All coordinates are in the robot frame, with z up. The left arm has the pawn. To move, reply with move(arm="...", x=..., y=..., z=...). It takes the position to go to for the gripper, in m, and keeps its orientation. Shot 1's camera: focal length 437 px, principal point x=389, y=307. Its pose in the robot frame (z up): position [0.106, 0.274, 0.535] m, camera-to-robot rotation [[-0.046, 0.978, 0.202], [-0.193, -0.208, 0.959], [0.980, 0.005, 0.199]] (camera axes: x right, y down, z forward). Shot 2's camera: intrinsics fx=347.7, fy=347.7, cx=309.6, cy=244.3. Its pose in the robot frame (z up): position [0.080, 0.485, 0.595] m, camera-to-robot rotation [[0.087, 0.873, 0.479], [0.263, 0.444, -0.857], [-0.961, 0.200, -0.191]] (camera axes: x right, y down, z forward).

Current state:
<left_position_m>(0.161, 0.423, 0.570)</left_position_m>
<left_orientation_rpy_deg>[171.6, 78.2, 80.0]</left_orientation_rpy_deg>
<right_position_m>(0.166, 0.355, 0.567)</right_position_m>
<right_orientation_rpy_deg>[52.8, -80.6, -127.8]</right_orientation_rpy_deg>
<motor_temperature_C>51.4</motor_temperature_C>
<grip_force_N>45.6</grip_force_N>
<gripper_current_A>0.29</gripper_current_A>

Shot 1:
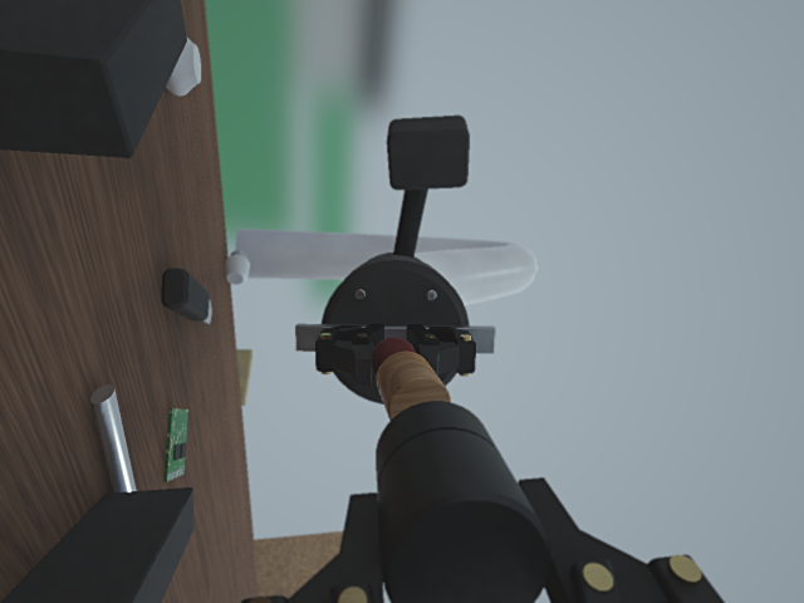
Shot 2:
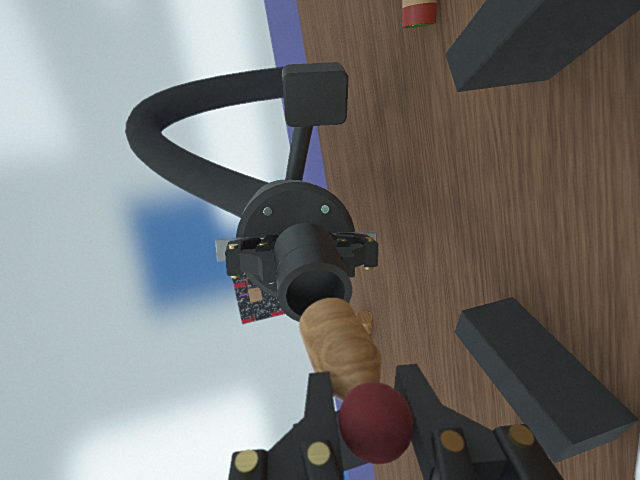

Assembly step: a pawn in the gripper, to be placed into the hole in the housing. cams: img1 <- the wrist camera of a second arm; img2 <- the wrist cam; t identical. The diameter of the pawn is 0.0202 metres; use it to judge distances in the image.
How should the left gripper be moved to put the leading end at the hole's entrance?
move(arm="left", x=0.165, y=0.402, z=0.568)

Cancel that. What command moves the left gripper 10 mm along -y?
move(arm="left", x=0.161, y=0.413, z=0.570)
